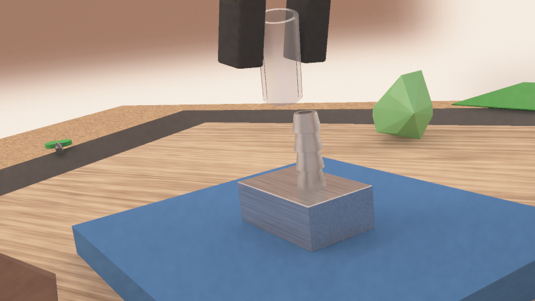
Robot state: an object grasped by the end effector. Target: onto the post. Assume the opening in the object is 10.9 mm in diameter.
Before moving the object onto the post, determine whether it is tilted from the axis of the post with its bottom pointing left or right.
left

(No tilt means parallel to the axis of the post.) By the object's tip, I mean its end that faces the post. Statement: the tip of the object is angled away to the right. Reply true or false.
false

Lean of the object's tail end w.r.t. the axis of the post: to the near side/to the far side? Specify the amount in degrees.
near side, 19°

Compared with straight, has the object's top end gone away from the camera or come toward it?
Toward

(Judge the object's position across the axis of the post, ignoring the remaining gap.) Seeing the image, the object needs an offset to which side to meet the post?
The right

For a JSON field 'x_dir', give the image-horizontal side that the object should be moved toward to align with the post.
right

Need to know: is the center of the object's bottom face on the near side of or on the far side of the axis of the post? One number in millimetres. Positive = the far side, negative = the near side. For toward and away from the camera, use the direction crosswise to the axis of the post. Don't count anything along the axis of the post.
-6.2

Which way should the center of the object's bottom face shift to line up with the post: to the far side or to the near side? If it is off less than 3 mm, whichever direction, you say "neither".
far side

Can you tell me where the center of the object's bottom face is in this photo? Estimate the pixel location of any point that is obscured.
x=282, y=96

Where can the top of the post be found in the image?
x=305, y=112

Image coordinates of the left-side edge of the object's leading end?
x=263, y=98

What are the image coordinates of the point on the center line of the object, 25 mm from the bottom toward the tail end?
x=277, y=27

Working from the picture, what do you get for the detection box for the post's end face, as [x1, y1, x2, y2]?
[293, 110, 316, 114]

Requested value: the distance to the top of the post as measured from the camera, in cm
20.7 cm

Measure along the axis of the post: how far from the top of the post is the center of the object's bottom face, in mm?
7.2 mm

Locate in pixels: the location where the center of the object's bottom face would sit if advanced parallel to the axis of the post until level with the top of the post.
x=284, y=117
